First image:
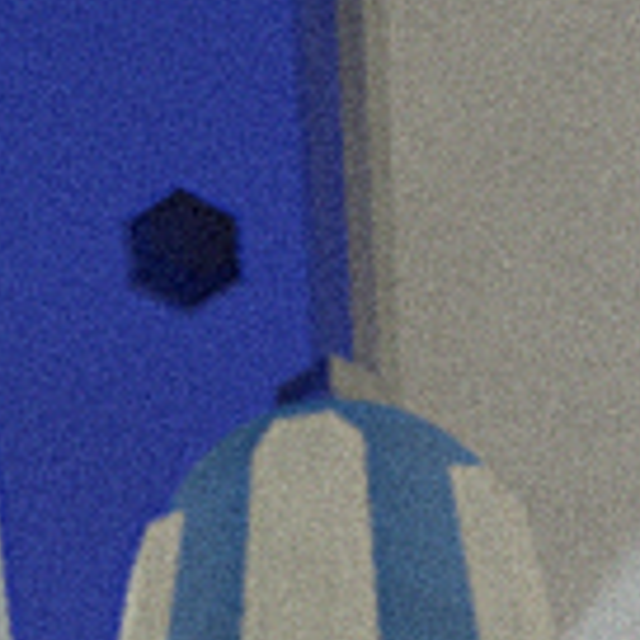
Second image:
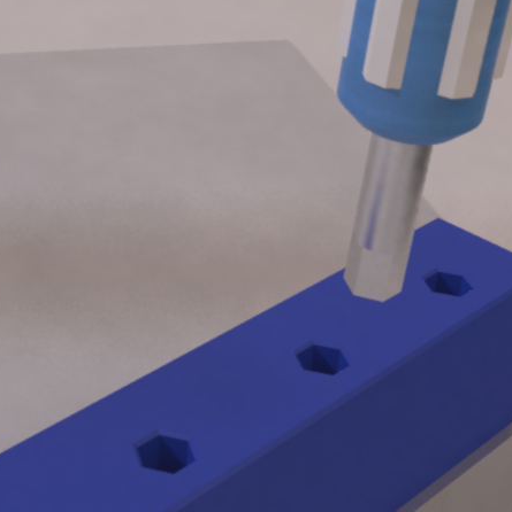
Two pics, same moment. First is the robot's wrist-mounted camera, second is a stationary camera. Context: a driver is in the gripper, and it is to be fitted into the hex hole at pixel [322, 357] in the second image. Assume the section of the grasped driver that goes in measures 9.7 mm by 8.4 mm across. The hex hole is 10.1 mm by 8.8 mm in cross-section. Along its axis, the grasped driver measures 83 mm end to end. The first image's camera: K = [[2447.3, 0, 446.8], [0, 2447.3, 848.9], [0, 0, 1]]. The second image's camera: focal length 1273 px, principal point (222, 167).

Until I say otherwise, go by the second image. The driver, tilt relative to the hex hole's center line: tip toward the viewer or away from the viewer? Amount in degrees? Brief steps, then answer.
If it were straight, the driver would be seen about 58° from end-on
It's seen about 56° from end-on
Its tail end leans 58 - 56 = 2° toward the viewer, so its tip points away from the viewer
So: away, 2 degrees

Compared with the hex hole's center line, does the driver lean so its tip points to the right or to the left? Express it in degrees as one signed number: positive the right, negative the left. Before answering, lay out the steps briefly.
Tip at (371, 287)
30 mm back along its center line: (404, 129)
If it were straight, that would be at (392, 124)
The difference has a component of 12.2 px to the right
At about 6.52 px/mm, that's 12.2 / 6.52 = 1.9 mm
Its tail end leans asin(1.9 / 30) = 4° that way, so its tip points to the left
So: -4

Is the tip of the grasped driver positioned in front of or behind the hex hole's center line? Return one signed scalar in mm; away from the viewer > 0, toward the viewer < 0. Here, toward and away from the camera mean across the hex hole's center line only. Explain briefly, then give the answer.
The second image: tip at (371, 287), hex hole at (322, 357)
The first image: tip at (333, 415), hex hole at (184, 251)
Let g be the gap along the axis, d the offset away from the second image's camera, and s the offset to the right in the second image
s ≈ 7.0 mm
In the second image it looks 12.4 mm out along the axis: 0.82 g + 0.58 d - 0.01 s = 12.4
In the first image it looks 15.1 mm across the axis (right is positive): -0.92 d + 0.39 s = 15.1
Solving: g = 24.7 mm, d = -13.4 mm
So: -13.4

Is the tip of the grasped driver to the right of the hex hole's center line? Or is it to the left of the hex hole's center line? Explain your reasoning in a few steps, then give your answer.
Tip at (371, 287), hex hole at (322, 357)
Gap along the axis ≈ 24.8 mm
Pushed straight in, it lands at (356, 406)
Its miss has a component of 38.9 px to the right
Scale that way ≈ 5.6 px/mm
Offset = 38.9 / 5.6 = 6.9 mm
So: right
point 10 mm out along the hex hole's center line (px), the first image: (169, 280)
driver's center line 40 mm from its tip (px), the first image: (341, 606)
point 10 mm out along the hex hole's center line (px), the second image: (327, 312)
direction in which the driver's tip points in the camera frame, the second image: [-0.11, 0.86, 0.50]
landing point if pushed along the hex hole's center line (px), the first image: (352, 328)

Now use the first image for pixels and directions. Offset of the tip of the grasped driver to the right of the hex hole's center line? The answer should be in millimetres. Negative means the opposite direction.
13.7
